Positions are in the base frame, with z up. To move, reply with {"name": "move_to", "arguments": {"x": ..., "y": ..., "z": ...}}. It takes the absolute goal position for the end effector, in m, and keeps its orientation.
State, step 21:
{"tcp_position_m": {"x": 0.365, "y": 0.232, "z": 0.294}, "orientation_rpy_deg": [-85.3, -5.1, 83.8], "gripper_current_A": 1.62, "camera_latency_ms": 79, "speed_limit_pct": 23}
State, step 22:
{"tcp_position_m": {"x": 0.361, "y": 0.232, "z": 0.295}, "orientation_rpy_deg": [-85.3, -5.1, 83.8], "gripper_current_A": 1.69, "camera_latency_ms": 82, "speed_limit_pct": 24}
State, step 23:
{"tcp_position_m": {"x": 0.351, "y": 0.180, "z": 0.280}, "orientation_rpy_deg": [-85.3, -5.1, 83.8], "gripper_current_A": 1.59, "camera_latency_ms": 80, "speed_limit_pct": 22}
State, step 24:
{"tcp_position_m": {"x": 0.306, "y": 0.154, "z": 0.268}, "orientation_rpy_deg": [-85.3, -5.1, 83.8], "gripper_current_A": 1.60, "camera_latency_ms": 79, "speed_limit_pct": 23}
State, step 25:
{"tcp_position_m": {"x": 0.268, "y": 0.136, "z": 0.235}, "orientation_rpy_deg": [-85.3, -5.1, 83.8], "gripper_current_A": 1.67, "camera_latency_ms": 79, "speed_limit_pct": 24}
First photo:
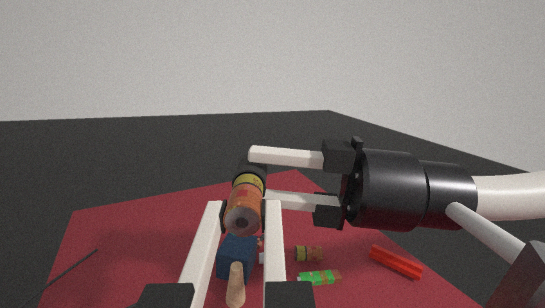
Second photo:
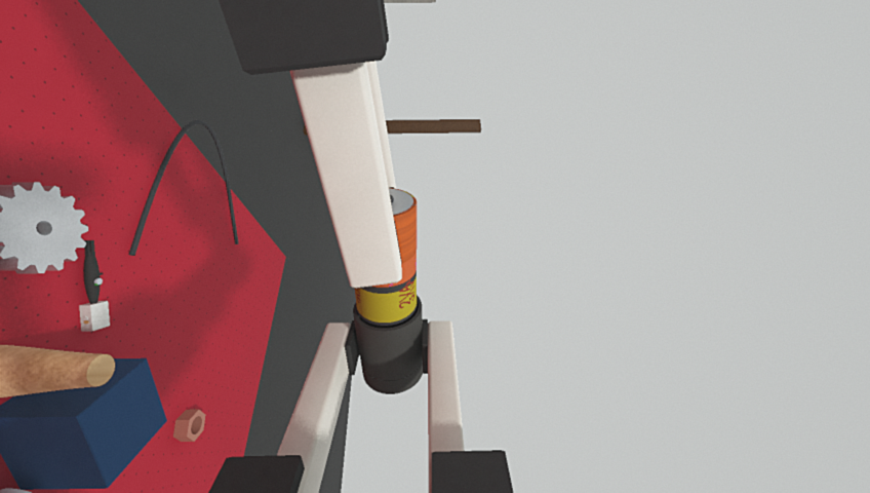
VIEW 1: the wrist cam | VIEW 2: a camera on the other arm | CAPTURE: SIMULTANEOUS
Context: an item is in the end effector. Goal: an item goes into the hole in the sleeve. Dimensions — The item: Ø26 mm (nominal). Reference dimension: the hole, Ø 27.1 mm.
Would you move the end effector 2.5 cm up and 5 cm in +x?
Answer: {"name": "move_to", "arguments": {"x": 0.318, "y": 0.136, "z": 0.260}}
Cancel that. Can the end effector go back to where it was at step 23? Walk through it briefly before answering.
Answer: Now at {"x": 0.268, "y": 0.136, "z": 0.235}
Move by {"x": 0.083, "y": 0.044, "z": 0.045}
x: 0.268 + 0.083 = 0.351
y: 0.136 + 0.044 = 0.180
z: 0.235 + 0.045 = 0.280
Answer: {"name": "move_to", "arguments": {"x": 0.351, "y": 0.180, "z": 0.280}}
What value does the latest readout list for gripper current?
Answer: 1.67 A
